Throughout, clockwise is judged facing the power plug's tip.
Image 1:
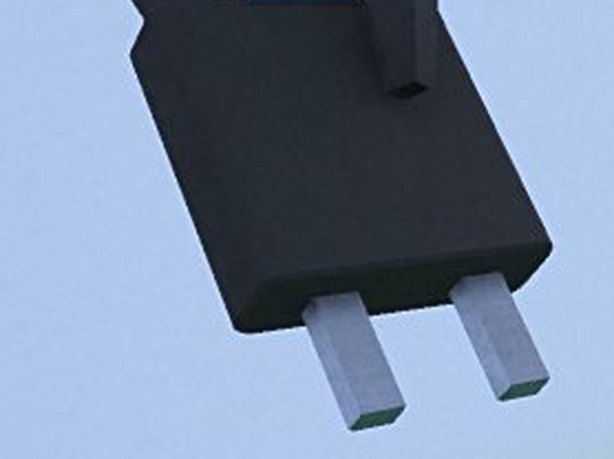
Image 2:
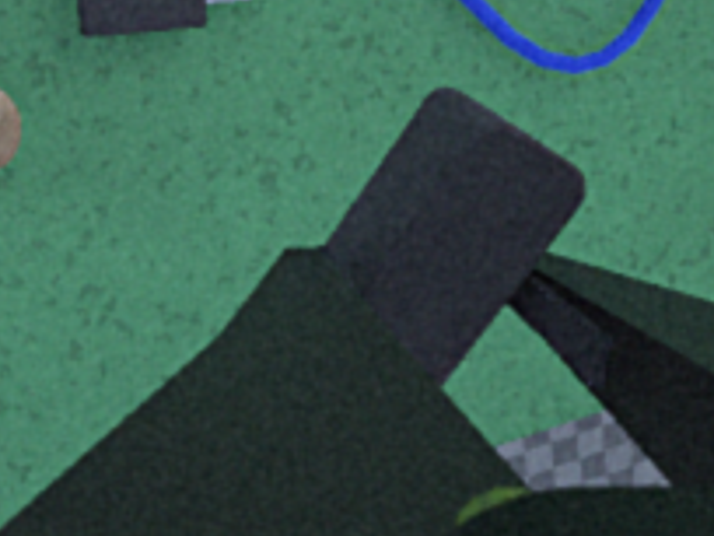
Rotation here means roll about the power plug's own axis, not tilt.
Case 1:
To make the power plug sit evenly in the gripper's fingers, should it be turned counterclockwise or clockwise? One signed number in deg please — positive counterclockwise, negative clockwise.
-30.7
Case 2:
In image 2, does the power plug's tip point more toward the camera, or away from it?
Away
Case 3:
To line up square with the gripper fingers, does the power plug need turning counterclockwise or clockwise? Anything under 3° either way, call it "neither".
Clockwise
